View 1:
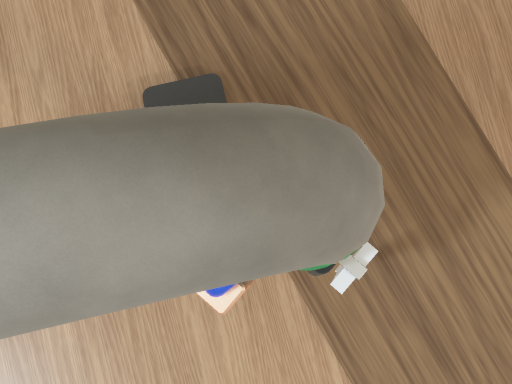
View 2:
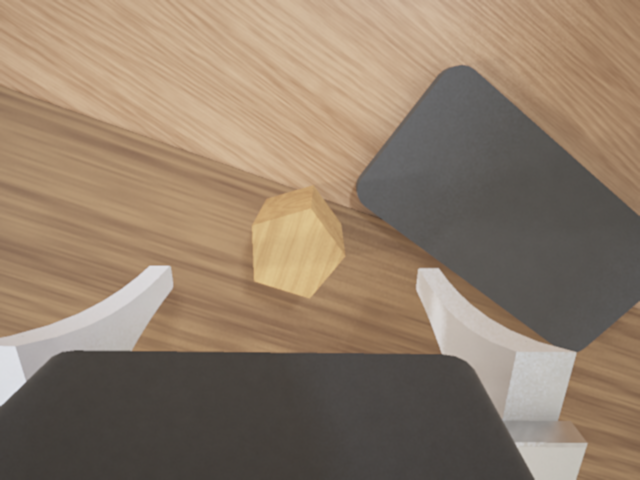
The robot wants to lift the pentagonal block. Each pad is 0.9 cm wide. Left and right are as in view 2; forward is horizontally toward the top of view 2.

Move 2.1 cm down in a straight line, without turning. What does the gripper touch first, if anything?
Nothing
